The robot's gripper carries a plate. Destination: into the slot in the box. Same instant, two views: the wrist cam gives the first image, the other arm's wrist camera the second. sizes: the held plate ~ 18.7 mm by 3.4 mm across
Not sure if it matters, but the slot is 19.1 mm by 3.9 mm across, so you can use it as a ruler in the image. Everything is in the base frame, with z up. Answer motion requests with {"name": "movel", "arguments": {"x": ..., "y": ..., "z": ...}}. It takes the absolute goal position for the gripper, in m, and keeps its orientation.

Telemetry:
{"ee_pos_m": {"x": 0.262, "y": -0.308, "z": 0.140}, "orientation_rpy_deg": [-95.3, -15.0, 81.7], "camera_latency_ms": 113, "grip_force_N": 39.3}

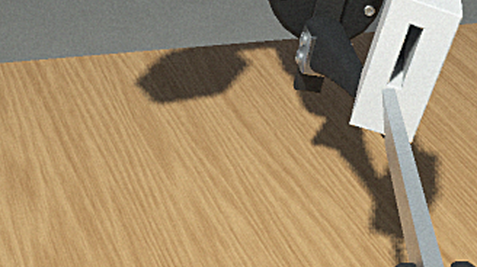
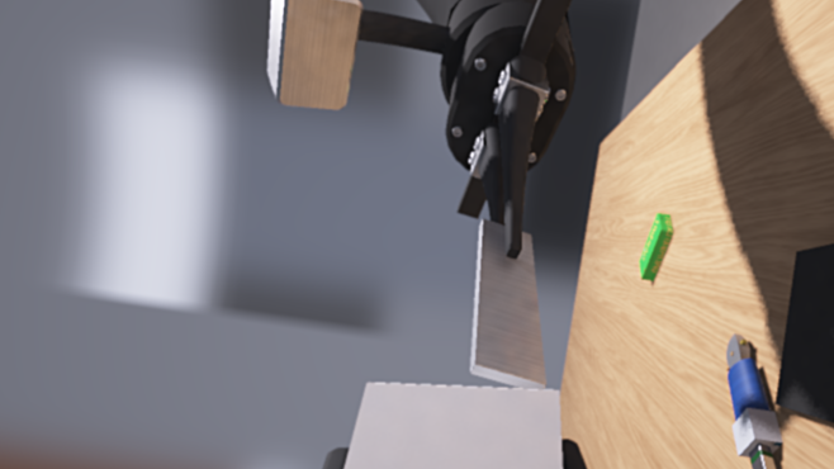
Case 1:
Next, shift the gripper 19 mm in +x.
{"name": "movel", "arguments": {"x": 0.281, "y": -0.308, "z": 0.140}}
